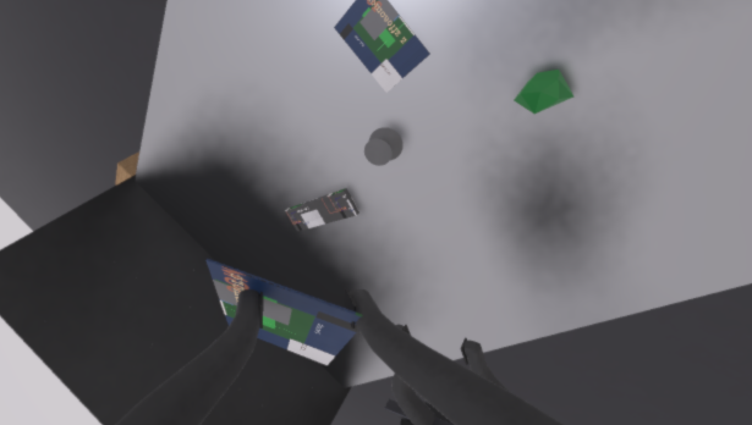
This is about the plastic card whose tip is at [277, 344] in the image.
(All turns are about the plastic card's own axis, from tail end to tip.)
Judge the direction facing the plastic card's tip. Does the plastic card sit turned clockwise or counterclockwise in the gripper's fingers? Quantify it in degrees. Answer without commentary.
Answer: counterclockwise, 21 degrees

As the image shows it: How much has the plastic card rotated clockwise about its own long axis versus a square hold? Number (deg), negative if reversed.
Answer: 21

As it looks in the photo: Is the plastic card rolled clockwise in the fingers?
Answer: yes
